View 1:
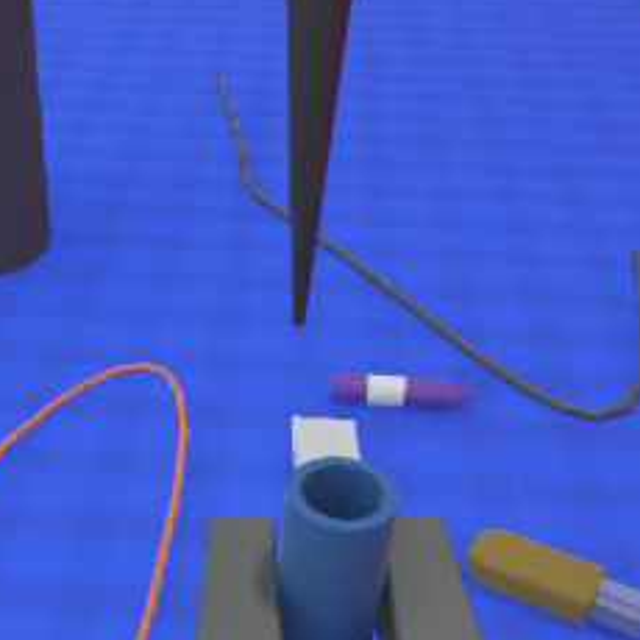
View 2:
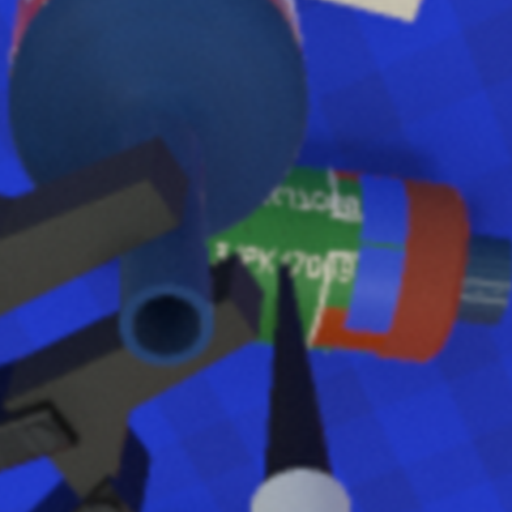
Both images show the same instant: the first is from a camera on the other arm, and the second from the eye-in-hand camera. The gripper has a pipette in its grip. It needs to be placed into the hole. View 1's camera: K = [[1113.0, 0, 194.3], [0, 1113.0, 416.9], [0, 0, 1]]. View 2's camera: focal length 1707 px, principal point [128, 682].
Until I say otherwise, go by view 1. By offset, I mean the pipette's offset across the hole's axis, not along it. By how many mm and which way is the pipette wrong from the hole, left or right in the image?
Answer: 6.5 mm left

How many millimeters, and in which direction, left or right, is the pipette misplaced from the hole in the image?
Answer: 6.5 mm, left

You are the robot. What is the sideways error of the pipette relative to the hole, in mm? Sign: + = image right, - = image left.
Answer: -6.5 mm

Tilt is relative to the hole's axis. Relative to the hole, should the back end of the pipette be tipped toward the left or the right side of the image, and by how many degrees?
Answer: Toward the right side, 1.8 degrees

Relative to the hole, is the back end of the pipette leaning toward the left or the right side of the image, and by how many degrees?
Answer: Toward the left side, 1.8 degrees

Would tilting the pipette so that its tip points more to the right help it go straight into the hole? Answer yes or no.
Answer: no

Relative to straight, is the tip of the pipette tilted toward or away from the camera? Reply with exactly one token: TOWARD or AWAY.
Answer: AWAY

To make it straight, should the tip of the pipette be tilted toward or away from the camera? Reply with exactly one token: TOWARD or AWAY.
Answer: TOWARD

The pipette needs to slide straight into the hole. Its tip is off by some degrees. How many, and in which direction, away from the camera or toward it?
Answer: 1.7 degrees, away from the camera.

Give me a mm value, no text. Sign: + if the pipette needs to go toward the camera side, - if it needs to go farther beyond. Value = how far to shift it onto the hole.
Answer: 16.5
